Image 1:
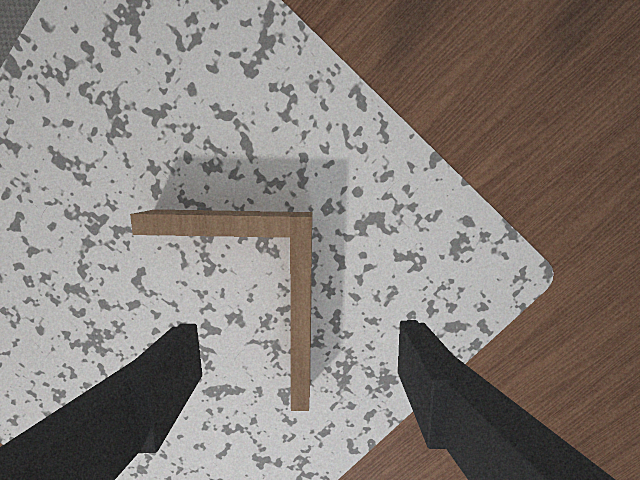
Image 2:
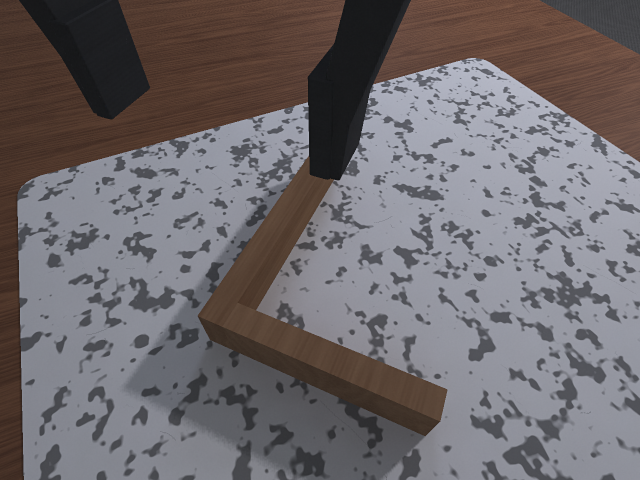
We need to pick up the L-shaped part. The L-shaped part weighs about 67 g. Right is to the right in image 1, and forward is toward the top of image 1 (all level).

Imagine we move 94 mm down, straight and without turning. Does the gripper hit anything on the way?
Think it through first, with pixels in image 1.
Path of the gripper's tip: (299, 348) to (307, 277)
Height above the table: 111 mm to 17 mm
Nothing is in the way.
Answer: No.
